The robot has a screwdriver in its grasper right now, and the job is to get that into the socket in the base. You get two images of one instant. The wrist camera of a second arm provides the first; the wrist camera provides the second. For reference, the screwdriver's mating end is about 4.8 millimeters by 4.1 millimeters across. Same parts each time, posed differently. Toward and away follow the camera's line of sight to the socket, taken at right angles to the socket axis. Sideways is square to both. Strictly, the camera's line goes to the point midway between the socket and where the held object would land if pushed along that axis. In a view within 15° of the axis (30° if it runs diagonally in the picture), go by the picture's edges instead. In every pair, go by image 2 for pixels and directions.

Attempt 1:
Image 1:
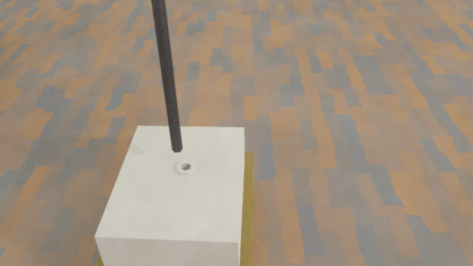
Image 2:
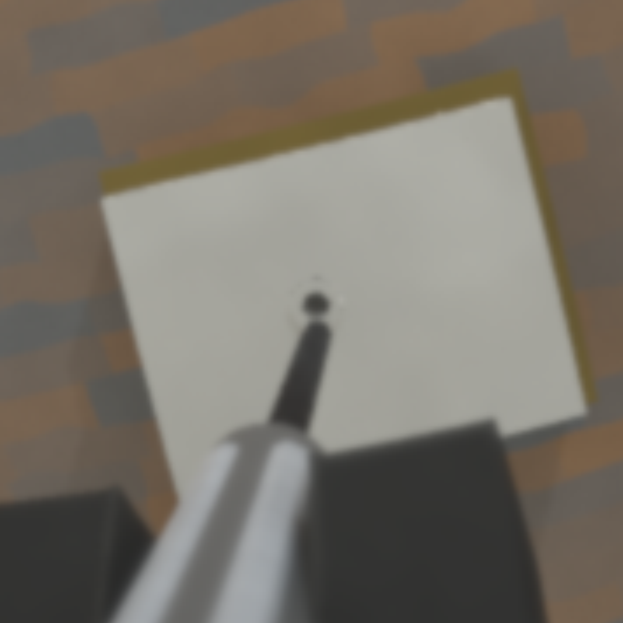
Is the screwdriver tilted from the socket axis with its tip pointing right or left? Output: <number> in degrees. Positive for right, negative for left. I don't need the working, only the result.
0
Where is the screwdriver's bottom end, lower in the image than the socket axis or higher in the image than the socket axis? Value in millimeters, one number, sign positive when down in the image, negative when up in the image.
+3
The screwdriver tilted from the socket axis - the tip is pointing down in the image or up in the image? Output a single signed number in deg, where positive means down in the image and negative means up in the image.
0
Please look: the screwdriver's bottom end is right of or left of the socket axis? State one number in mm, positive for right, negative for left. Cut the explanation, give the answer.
+1
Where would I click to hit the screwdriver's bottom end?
[317, 333]
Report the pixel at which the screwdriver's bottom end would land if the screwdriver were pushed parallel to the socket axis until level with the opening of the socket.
[321, 321]

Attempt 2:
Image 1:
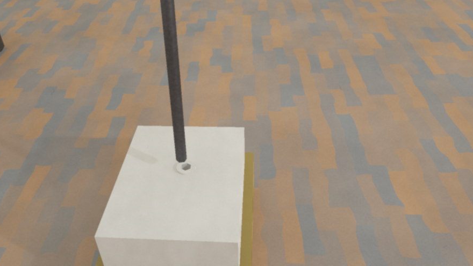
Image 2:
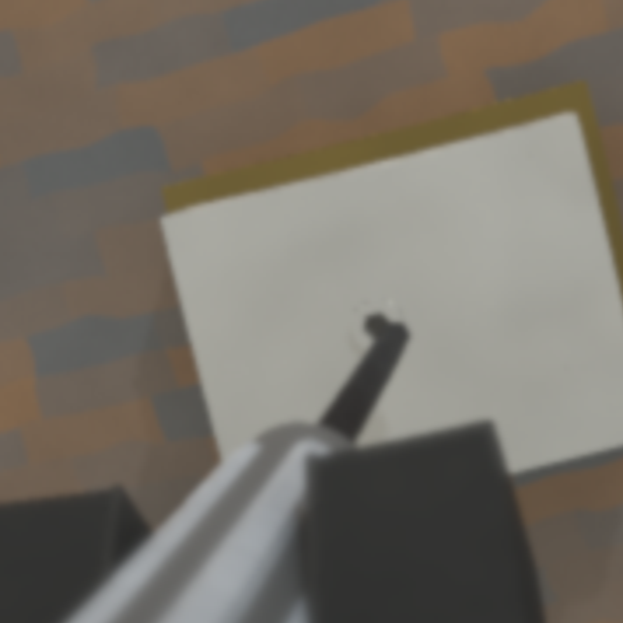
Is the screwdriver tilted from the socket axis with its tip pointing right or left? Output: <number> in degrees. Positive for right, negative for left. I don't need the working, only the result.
+2
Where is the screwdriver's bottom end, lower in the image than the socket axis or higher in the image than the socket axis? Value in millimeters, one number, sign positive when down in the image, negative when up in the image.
0
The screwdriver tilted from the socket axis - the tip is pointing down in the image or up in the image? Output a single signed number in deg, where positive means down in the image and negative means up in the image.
+1
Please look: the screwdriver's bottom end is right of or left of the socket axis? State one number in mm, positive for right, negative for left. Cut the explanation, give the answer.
+4
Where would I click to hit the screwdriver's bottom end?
[396, 335]
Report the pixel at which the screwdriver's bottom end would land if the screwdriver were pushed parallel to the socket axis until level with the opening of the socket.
[399, 326]

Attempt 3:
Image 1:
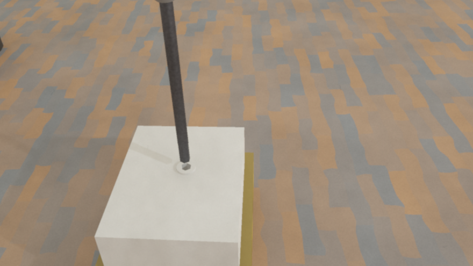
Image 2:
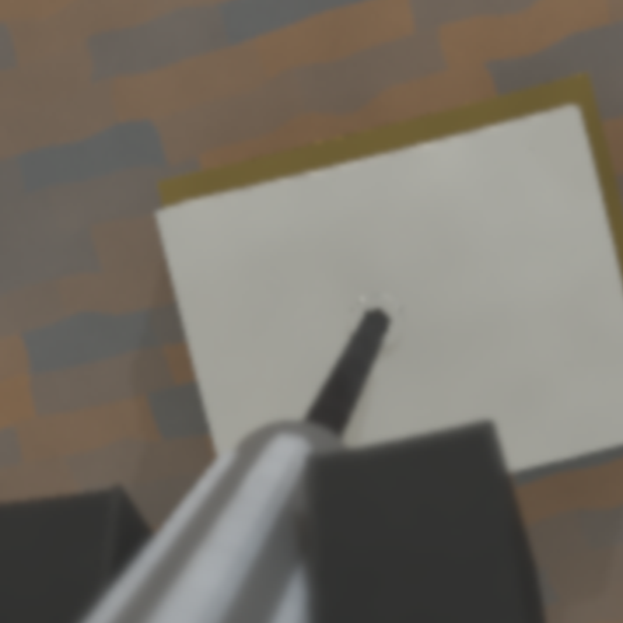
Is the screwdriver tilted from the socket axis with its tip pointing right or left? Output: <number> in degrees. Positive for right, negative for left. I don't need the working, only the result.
0
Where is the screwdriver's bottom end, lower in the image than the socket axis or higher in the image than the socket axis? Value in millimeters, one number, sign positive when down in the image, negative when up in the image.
0
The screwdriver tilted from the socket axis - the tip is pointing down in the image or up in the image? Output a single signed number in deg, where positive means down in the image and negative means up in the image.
0
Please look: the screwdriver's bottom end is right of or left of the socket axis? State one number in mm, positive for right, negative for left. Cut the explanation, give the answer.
0
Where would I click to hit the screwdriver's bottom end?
[373, 326]
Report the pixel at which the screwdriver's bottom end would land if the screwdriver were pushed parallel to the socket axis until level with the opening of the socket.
[376, 322]

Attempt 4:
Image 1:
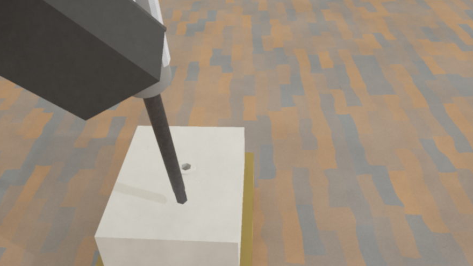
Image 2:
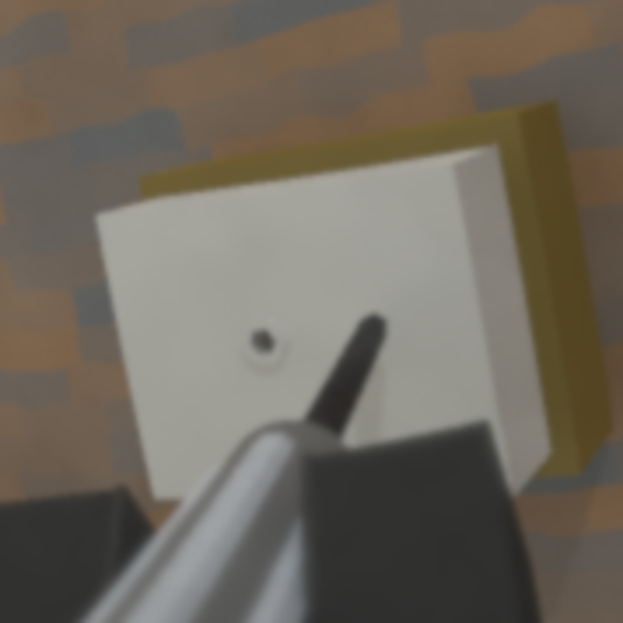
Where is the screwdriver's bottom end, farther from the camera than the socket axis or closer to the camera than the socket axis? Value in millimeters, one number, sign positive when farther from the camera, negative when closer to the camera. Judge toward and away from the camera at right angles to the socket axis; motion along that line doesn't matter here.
-23
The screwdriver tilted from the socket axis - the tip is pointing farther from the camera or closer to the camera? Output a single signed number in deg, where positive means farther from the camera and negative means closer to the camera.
+19
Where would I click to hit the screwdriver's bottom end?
[373, 326]
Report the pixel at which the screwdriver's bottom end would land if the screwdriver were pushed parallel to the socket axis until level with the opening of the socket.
[385, 319]

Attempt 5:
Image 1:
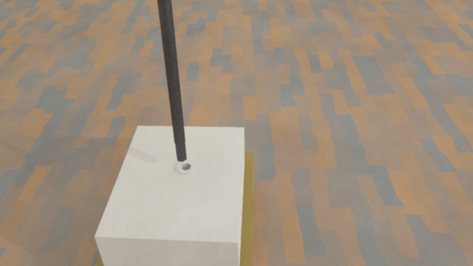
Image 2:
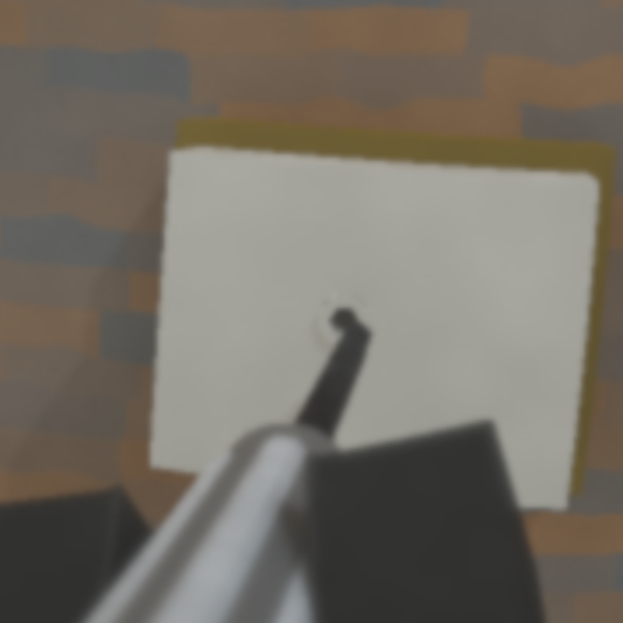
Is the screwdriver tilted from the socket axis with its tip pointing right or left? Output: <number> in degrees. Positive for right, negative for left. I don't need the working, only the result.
-1
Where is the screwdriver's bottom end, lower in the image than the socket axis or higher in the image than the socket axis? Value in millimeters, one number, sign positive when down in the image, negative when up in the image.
+1
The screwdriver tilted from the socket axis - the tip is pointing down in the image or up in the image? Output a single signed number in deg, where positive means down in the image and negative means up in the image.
+1
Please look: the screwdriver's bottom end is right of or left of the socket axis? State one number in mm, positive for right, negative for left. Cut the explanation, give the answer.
+3
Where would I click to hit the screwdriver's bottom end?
[357, 336]
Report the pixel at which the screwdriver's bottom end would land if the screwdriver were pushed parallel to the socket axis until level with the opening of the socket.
[362, 327]

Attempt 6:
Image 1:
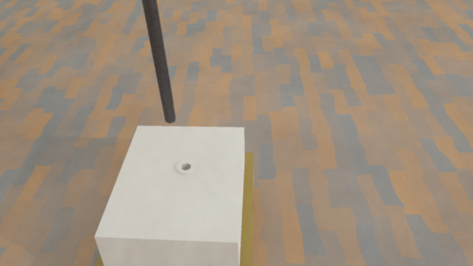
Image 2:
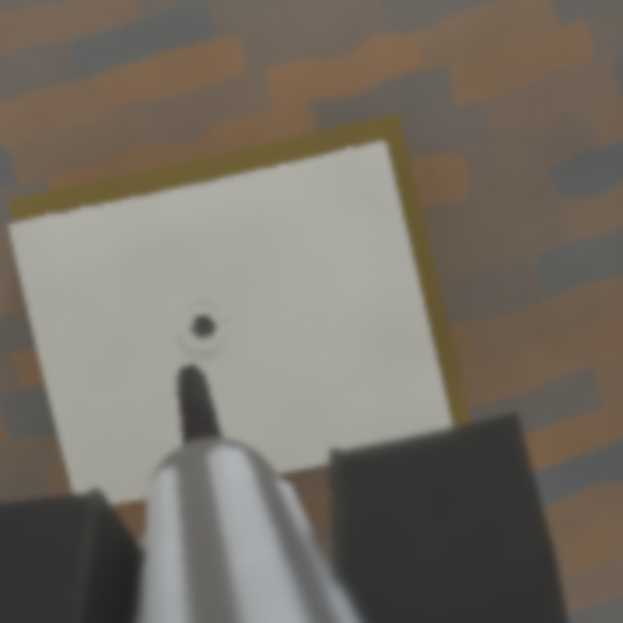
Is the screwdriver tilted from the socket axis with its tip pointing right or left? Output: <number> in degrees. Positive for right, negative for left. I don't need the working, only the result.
-8
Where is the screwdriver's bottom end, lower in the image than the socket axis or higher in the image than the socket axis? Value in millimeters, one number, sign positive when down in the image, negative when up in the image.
+4
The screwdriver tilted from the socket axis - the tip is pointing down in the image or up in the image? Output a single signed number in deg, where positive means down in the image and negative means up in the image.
+2
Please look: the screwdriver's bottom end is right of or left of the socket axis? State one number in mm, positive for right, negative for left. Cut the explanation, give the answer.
+1
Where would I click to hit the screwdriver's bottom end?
[190, 377]
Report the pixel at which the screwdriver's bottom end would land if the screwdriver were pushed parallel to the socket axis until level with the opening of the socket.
[207, 349]
